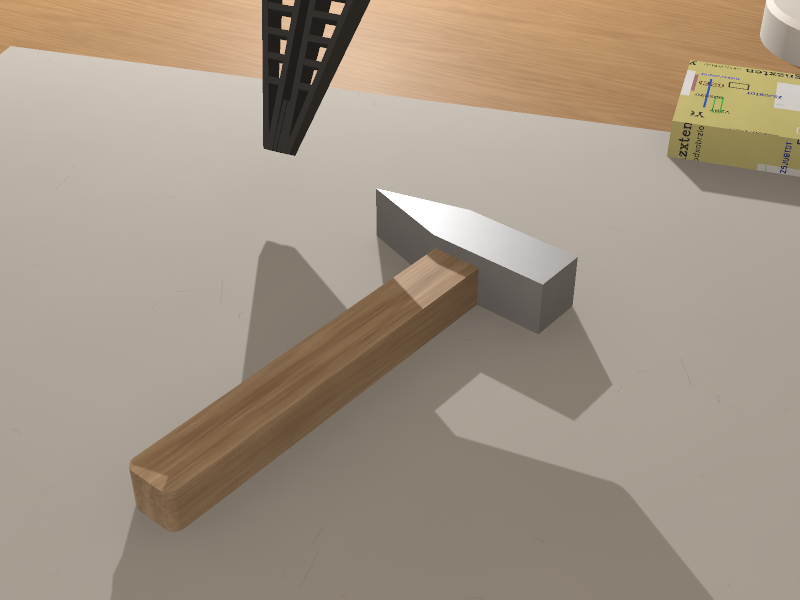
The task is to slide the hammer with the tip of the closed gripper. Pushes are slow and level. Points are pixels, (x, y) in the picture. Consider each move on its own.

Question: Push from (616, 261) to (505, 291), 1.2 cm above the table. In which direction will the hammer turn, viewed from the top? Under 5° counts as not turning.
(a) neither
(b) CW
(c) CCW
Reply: b

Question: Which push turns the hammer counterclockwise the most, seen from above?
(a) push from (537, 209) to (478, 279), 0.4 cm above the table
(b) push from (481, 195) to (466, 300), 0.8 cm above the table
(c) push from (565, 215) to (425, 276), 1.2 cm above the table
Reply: (c)

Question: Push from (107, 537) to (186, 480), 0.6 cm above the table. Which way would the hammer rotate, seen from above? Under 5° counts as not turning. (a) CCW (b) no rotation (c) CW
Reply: b
